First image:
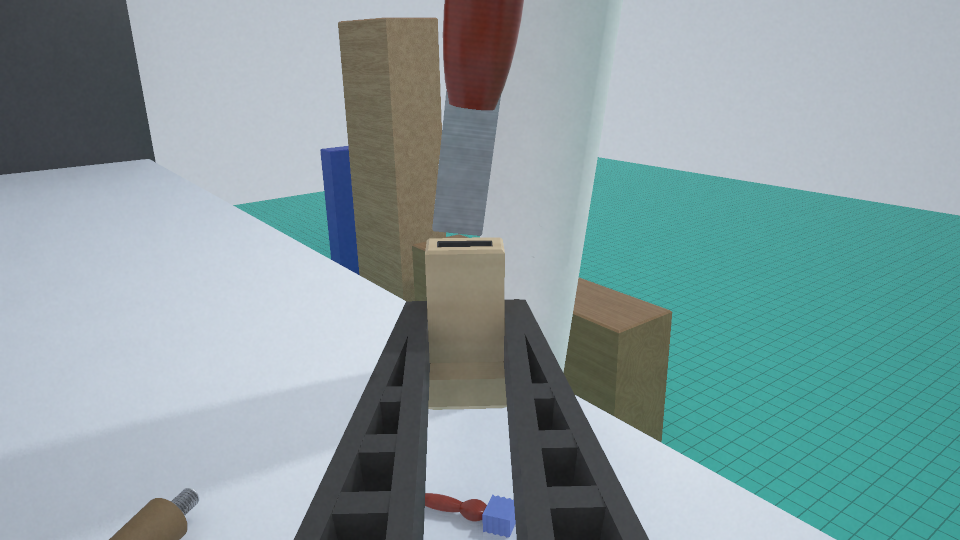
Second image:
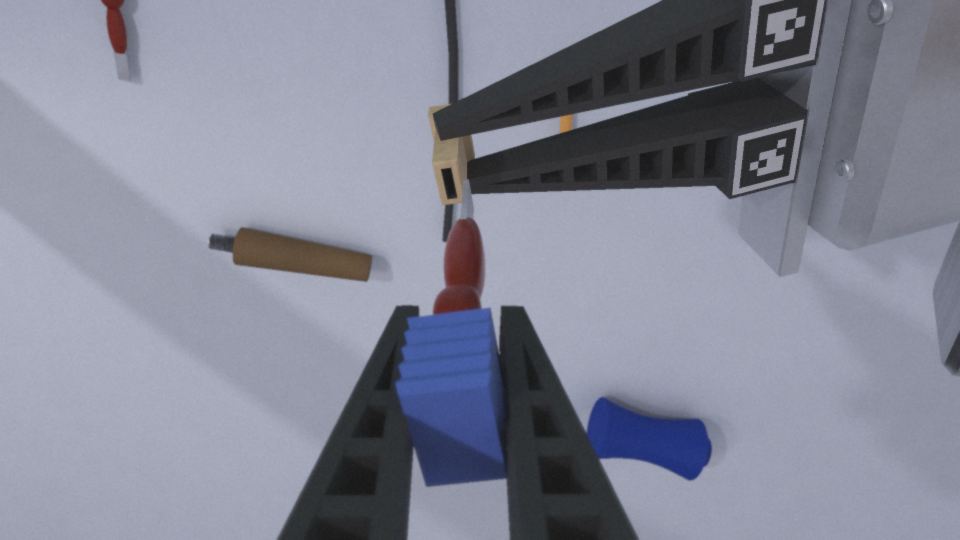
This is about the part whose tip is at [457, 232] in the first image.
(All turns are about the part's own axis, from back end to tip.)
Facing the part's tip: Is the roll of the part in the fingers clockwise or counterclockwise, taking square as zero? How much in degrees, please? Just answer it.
clockwise, 10°
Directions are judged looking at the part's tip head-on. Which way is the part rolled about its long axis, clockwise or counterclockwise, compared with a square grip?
clockwise
